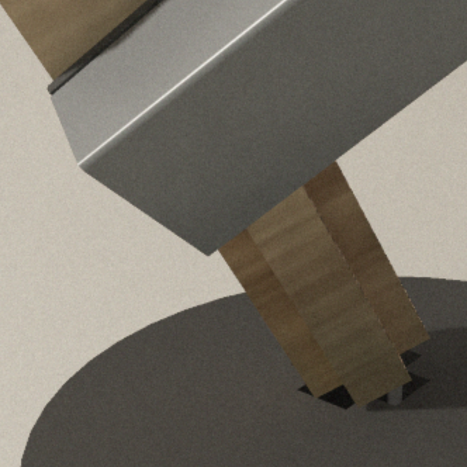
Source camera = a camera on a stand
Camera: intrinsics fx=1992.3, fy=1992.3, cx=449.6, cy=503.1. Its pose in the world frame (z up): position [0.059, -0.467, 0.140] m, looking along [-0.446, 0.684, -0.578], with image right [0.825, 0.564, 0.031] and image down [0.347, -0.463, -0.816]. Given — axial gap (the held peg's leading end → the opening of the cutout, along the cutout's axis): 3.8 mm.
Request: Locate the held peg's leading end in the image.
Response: (362, 347)
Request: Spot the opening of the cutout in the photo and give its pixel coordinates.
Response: (360, 372)
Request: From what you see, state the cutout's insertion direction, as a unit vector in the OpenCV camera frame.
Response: [-0.03, 0.82, 0.58]
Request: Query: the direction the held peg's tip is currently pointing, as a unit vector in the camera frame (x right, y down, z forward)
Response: [0.27, 0.46, 0.85]
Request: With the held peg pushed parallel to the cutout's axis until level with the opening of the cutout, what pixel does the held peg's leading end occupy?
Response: (362, 379)
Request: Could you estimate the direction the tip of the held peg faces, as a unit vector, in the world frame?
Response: [0.01, 0.52, -0.85]
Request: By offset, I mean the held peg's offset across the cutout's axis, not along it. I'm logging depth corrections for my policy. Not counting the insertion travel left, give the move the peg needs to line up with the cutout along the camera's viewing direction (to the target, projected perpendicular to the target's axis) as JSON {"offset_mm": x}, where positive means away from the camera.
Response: {"offset_mm": 1.3}
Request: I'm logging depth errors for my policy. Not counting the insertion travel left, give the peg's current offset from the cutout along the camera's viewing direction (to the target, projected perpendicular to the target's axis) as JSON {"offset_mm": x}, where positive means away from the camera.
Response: {"offset_mm": -1.3}
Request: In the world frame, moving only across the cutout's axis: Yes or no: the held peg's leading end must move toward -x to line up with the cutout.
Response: yes
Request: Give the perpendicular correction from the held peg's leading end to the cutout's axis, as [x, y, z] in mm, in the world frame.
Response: [-0.9, 1.0, 0.0]
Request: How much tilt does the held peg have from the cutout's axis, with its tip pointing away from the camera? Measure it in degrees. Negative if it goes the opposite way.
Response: 26
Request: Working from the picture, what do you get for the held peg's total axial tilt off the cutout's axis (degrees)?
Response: 31°
